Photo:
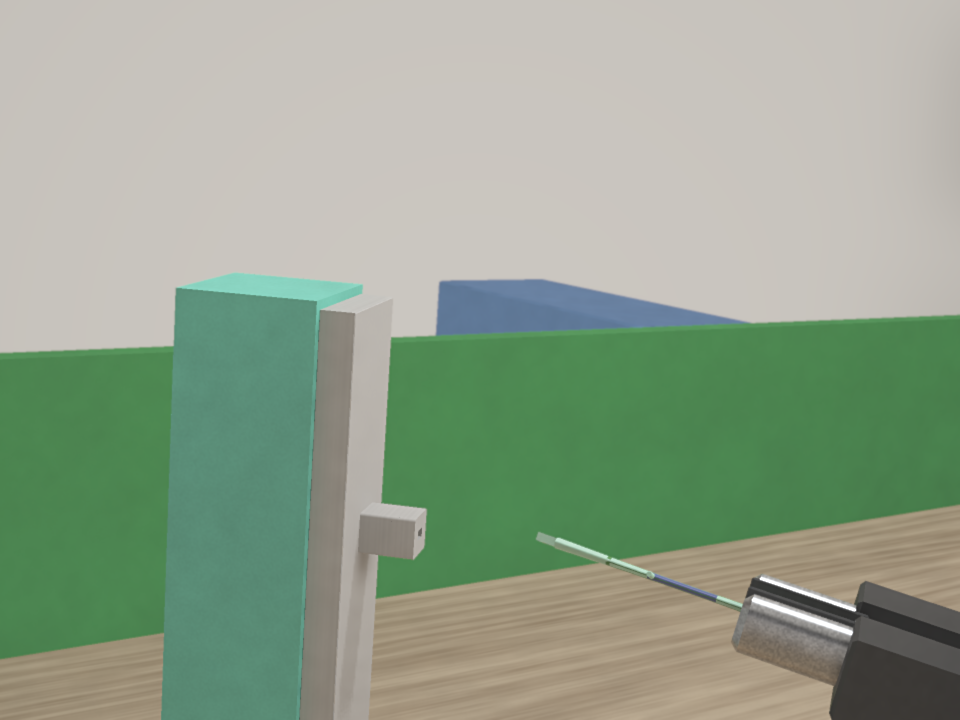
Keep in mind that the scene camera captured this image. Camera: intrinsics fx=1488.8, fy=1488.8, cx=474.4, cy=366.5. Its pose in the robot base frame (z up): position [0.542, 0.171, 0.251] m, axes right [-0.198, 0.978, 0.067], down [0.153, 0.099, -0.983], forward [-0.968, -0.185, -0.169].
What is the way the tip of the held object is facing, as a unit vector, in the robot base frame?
[-0.11, -0.98, 0.19]

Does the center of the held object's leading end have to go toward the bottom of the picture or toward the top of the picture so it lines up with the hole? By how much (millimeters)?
Down, 2.9 mm

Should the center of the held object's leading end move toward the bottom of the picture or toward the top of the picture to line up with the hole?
Down

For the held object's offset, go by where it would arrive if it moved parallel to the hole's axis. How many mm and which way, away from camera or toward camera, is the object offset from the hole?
1.8 mm toward the camera.

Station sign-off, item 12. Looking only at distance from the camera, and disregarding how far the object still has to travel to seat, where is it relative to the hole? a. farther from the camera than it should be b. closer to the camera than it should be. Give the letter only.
b

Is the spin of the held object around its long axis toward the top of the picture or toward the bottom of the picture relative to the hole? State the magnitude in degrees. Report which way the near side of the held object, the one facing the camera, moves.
Hard to tell from this view: somewhere between 40° up and 9° up. I'd look again from closer, or from another side.

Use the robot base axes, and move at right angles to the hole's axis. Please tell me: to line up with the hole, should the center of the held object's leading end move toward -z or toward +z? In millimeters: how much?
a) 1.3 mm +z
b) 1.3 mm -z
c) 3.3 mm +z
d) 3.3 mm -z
d

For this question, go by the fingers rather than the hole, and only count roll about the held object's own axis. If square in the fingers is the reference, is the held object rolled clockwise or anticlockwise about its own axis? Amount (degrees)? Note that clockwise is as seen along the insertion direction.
Hard to tell from this view: somewhere between 36° clockwise and 6° clockwise. A closer look or another angle would help.

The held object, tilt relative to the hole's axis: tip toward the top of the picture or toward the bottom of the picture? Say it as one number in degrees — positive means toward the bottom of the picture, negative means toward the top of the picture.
-12

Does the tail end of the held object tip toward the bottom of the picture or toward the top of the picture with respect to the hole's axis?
Down
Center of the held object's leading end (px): (538, 536)
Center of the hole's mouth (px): (419, 533)
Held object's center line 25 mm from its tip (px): (634, 570)
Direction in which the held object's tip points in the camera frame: [-0.92, -0.30, 0.26]
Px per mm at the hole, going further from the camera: 0.8
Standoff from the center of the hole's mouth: 29.9 mm
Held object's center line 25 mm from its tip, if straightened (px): (640, 548)
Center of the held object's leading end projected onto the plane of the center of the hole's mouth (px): (419, 522)
